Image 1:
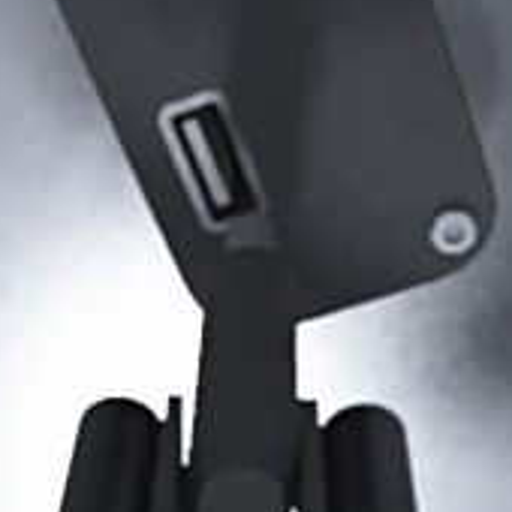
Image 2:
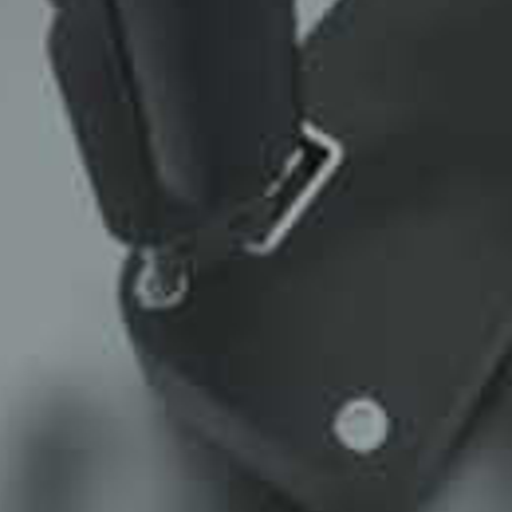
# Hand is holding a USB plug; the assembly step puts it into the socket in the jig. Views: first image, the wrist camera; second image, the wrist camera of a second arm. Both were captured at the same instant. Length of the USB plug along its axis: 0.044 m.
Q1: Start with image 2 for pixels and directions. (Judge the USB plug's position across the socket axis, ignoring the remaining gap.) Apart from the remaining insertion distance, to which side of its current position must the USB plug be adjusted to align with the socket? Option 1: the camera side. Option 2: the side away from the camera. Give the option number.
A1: 2
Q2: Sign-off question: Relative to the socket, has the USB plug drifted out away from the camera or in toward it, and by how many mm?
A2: In toward the camera, 7 mm
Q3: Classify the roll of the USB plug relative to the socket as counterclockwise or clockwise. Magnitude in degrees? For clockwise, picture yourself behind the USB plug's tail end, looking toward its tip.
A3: 25.8 degrees clockwise
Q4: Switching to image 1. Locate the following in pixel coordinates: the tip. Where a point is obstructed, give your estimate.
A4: x=247, y=272
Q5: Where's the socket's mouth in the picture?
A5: x=214, y=163
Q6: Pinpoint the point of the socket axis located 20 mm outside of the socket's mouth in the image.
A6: x=206, y=246
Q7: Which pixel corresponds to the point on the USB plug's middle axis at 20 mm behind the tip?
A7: x=243, y=371
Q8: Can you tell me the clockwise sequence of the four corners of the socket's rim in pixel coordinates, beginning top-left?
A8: x=167, y=116, x=215, y=99, x=260, y=208, x=213, y=224
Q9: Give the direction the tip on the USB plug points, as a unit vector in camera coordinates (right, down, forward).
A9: [0.09, -0.46, 0.88]
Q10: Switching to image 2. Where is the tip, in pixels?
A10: x=208, y=241
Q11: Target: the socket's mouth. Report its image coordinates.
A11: x=278, y=185
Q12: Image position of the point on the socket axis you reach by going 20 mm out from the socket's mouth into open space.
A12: x=267, y=81
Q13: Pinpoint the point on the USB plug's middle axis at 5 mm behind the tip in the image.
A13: x=203, y=218
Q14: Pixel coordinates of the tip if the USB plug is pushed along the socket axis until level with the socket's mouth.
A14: x=212, y=263
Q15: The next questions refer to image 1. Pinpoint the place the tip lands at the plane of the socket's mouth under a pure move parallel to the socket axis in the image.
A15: x=247, y=251
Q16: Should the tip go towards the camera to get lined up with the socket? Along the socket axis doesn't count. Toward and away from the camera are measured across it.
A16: yes
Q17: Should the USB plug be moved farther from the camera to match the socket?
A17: No
